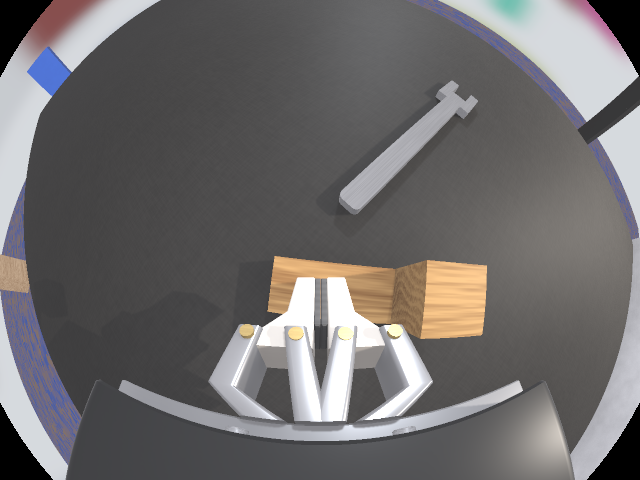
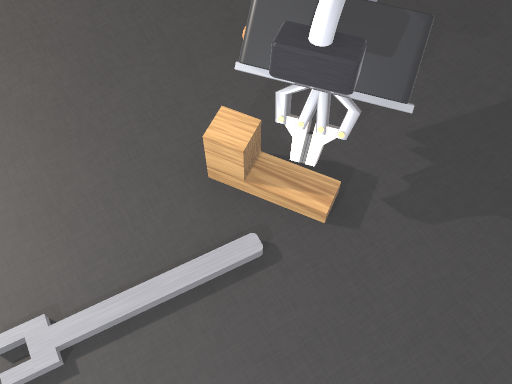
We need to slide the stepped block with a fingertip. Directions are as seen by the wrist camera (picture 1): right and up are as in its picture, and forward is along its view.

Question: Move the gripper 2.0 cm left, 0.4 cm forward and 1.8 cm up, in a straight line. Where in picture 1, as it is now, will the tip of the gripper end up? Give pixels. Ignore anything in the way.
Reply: [274, 248]

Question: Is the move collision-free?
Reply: Yes
